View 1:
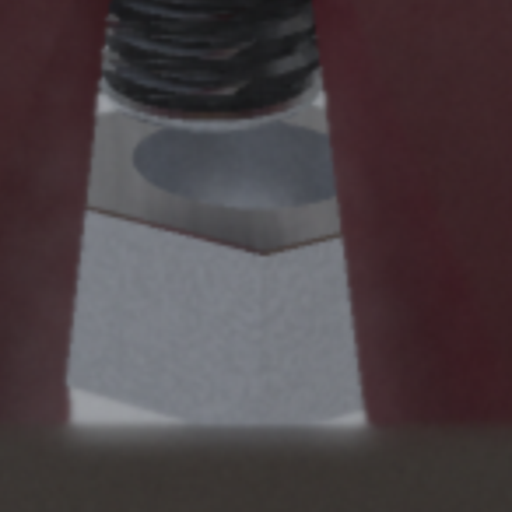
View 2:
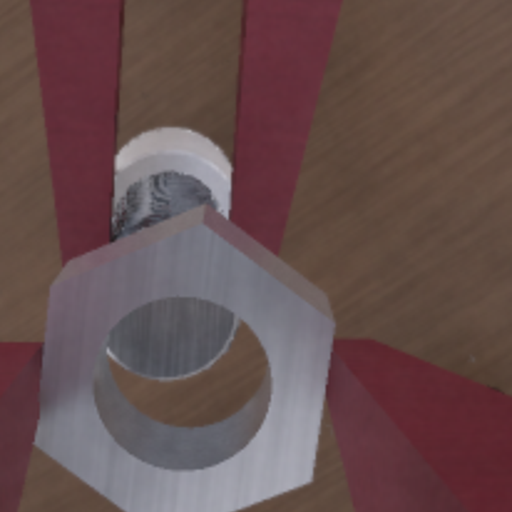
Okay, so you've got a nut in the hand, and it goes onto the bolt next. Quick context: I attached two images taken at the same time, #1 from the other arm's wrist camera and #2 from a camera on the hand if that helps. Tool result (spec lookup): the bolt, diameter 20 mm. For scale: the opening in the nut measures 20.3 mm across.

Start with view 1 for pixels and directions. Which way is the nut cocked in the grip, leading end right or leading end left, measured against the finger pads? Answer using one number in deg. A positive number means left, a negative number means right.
-3

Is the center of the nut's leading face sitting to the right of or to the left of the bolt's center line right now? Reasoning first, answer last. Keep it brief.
Leading end at [246, 160], bolt at [211, 89]
Gap along the axis ≈ 7.9 mm
Pushed straight on, it lands at [246, 77]
Its miss has a component of 35.7 px right
Scale that way ≈ 11.58 px/mm
Offset = 35.7 / 11.58 = 3.1 mm
Answer: Right

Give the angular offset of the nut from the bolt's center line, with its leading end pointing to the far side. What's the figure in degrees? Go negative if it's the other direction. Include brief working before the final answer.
Leading end at [246, 160]
10 mm back along its center line: [241, 264]
If it were straight, that would be at [246, 263]
The difference has a component of 0.7 px to the near side
At about 5.09 px/mm, that's 0.7 / 5.09 = 0.1 mm
Its rear end leans asin(0.1 / 10) = 1° that way, so its leading end points to the far side
Answer: 1

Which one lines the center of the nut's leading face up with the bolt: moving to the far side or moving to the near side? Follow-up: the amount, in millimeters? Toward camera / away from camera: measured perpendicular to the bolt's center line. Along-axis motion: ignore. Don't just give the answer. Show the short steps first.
View 1: leading end at [246, 160], bolt at [211, 89]
View 2: leading end at [187, 349], bolt at [165, 310]
Let g be the gap along the axis, d the offset away from view 1's camera, and s the offset to the right in view 1
s ≈ 3.1 mm
In view 1 it looks 6.2 mm out along the axis: 0.93 g - 0.37 d = 6.2
In view 2 it looks 4.7 mm out along the axis: 0.22 g + 0.97 d = 4.7
Solving: g = 7.9 mm, d = 3.1 mm
Answer: Near side, 3.1 mm

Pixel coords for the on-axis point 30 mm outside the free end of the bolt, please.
[212, 401]

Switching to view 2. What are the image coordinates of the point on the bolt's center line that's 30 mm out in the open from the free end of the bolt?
[162, 372]

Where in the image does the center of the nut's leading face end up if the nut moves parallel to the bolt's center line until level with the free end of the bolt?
[187, 334]

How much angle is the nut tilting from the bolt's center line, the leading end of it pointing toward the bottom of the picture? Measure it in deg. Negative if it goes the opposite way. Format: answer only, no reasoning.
1
